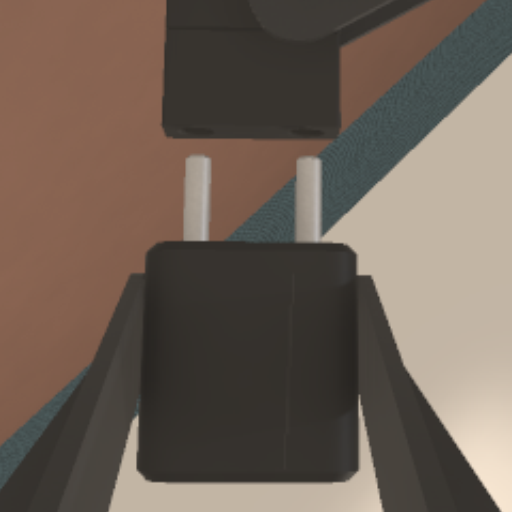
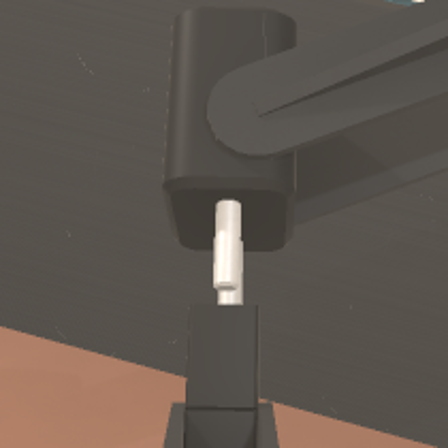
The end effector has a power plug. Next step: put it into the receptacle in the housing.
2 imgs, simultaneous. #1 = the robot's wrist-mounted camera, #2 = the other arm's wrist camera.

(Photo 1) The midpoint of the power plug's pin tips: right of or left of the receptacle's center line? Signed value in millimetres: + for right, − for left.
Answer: 0.5

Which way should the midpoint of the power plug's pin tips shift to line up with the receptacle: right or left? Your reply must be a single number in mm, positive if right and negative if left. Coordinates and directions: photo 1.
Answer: -0.5

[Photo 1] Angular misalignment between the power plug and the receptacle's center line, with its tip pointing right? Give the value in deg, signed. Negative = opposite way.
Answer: 0
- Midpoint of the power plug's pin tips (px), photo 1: (253, 157)
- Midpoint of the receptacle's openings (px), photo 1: (251, 132)
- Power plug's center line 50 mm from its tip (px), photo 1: (248, 464)
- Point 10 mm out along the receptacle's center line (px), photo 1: (250, 189)
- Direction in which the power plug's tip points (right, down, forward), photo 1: [0.00, -0.96, 0.26]
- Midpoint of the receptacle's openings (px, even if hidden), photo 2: (226, 329)
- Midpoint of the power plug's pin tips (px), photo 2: (227, 304)
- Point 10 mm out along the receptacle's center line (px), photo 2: (228, 275)
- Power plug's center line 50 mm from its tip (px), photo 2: (236, 58)
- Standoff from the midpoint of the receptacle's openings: 4.3 mm
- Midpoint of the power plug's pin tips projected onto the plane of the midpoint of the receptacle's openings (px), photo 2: (226, 328)
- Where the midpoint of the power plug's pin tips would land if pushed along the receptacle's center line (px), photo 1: (254, 132)
